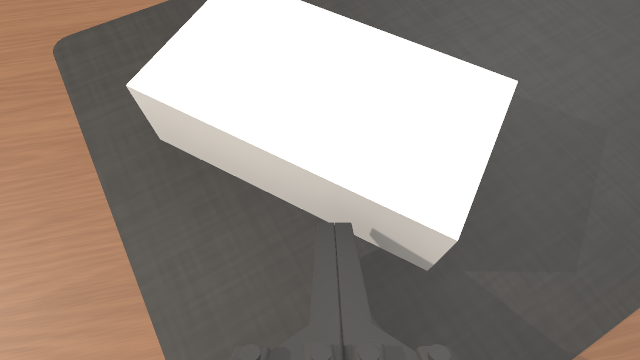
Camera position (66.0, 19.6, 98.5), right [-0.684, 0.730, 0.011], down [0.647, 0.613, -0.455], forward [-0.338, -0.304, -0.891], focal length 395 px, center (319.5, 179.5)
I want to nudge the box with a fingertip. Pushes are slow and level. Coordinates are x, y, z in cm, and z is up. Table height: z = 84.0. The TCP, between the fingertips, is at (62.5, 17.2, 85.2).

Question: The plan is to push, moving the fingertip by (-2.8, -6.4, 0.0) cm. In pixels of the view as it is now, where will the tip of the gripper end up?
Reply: (265, 100)

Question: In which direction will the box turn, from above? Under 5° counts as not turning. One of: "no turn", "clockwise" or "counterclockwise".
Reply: clockwise

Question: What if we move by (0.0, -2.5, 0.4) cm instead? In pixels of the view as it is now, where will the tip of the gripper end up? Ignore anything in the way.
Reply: (282, 198)

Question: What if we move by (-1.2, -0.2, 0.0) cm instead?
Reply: (352, 220)

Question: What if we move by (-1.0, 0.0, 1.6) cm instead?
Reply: (356, 211)

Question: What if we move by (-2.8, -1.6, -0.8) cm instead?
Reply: (349, 178)
